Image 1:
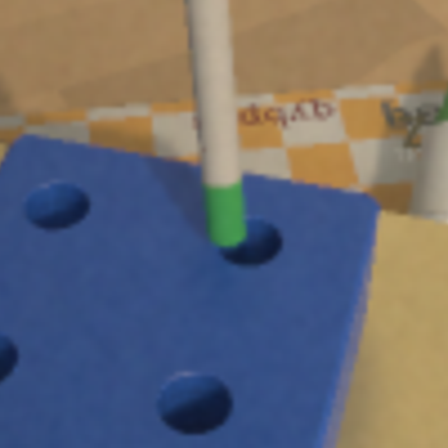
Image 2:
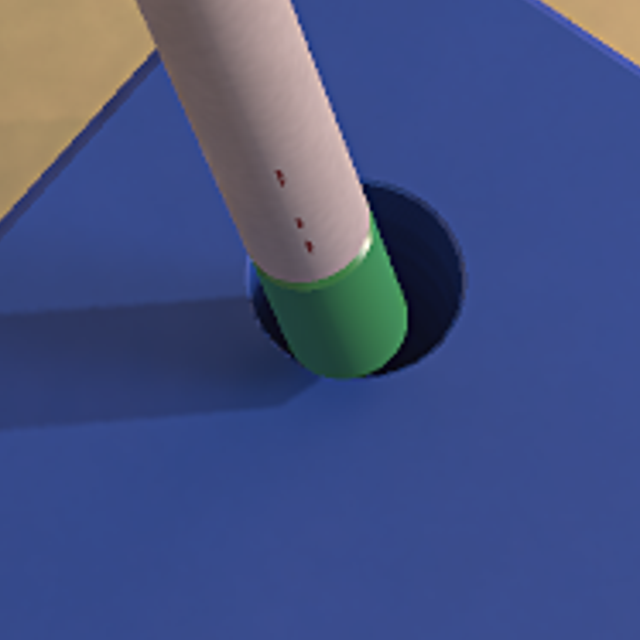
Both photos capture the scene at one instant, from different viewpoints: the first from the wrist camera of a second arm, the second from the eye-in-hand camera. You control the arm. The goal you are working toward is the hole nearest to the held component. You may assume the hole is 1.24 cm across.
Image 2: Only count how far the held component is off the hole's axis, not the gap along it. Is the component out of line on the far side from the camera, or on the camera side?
On the camera side, 4.2 mm.
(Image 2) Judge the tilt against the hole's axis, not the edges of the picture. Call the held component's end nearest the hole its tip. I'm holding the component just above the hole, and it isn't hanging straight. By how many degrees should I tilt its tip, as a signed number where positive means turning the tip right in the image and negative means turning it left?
-13°
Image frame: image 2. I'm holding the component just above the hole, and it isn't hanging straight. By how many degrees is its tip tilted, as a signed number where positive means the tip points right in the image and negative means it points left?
13°
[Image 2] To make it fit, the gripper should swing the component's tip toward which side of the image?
Left
